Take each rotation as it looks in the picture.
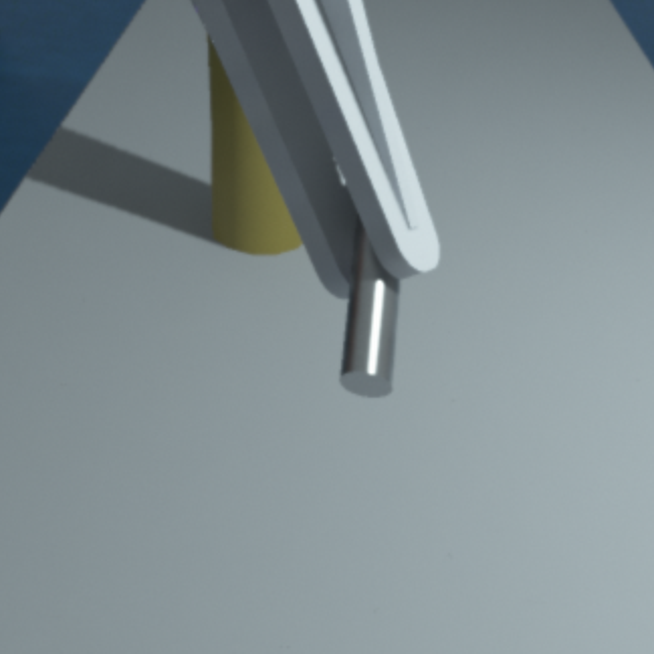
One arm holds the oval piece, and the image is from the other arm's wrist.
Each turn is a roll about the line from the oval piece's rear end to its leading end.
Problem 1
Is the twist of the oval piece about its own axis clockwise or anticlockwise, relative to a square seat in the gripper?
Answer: Clockwise
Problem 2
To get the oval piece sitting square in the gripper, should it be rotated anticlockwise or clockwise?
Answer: Anticlockwise
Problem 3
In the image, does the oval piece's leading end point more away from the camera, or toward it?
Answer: Toward
